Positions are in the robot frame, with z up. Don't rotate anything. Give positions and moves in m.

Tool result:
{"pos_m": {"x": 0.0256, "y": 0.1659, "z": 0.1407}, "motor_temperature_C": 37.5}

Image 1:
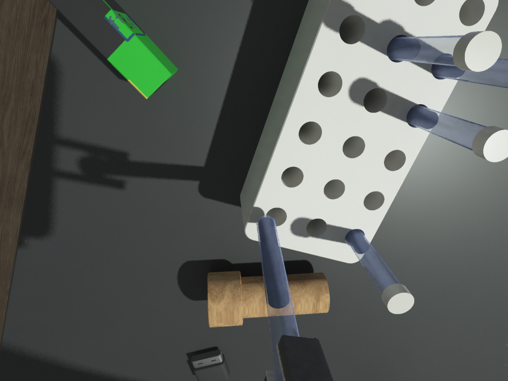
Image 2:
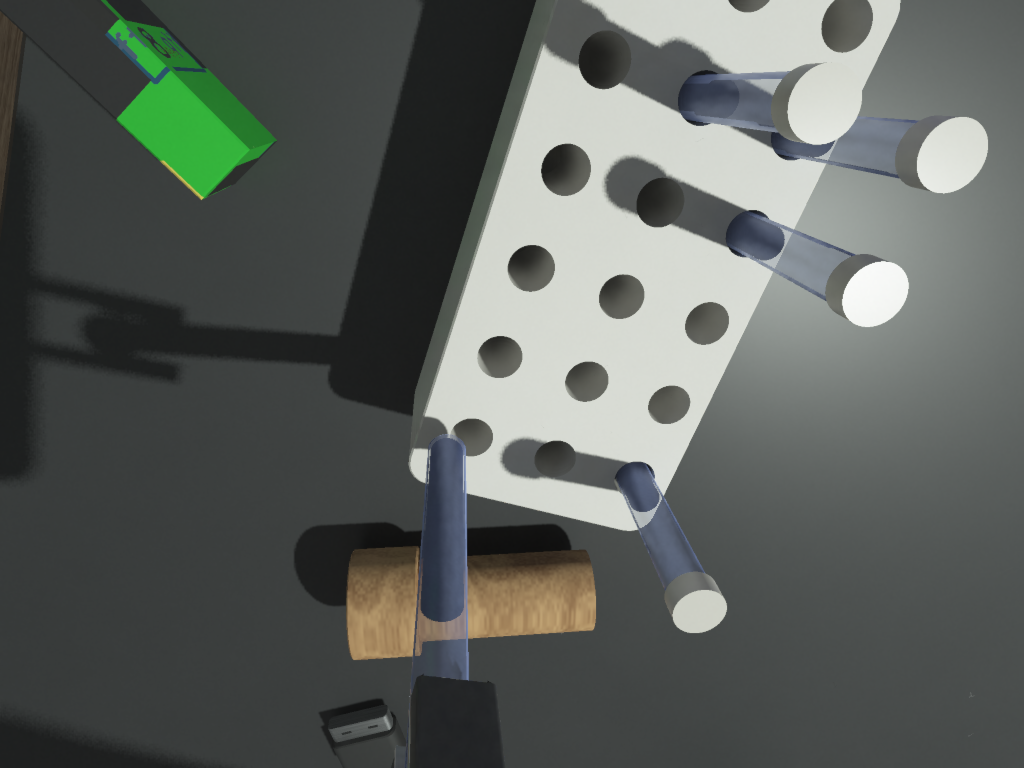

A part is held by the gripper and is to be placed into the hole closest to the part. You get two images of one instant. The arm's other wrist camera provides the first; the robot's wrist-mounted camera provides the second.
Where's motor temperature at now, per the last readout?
37.5 C

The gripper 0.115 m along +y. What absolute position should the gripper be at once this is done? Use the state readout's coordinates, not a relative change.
{"x": 0.0256, "y": 0.2809, "z": 0.1407}
